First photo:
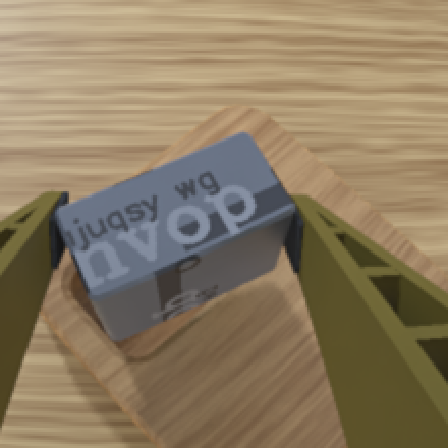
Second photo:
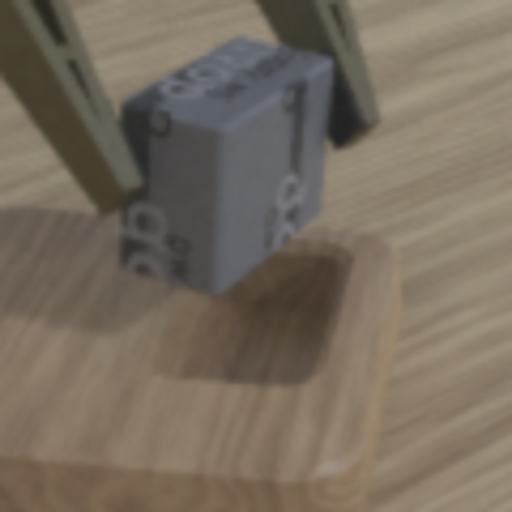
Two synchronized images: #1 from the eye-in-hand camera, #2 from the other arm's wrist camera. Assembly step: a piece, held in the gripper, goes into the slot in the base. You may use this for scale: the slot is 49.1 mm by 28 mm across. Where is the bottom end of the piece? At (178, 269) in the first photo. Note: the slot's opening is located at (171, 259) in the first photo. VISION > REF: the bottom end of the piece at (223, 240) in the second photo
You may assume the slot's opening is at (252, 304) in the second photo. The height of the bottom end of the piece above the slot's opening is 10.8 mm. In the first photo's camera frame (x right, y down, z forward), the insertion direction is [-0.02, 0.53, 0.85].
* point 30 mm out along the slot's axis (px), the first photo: (176, 207)
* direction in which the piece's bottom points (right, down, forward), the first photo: [0.05, 0.54, 0.84]
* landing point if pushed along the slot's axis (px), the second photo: (225, 293)
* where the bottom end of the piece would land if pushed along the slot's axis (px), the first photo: (176, 283)
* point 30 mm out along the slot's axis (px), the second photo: (249, 151)
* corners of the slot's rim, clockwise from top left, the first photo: (59, 280), (203, 165), (278, 236), (134, 365)

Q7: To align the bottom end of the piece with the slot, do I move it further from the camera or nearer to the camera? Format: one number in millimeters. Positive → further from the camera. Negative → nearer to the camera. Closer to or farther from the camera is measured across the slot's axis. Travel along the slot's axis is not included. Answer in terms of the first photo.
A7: 6

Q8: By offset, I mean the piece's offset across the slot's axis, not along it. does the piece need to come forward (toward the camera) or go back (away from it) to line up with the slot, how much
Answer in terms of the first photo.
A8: back, 6 mm

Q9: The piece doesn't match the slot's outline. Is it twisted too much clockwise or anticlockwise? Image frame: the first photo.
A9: clockwise

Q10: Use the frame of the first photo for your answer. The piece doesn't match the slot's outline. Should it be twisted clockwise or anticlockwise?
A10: anticlockwise
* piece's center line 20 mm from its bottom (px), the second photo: (229, 136)

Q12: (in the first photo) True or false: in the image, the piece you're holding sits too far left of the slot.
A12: False
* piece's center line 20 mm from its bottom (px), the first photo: (176, 233)

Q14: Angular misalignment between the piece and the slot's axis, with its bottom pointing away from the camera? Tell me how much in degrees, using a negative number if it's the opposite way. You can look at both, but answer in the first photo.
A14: -1

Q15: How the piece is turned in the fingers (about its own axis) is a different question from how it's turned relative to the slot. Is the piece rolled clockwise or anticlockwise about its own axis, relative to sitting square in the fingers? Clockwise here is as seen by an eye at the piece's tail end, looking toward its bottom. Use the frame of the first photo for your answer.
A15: anticlockwise
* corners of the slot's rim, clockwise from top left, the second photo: (202, 237), (346, 247), (309, 382), (144, 369)
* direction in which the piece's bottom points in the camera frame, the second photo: [-0.09, 0.87, 0.48]
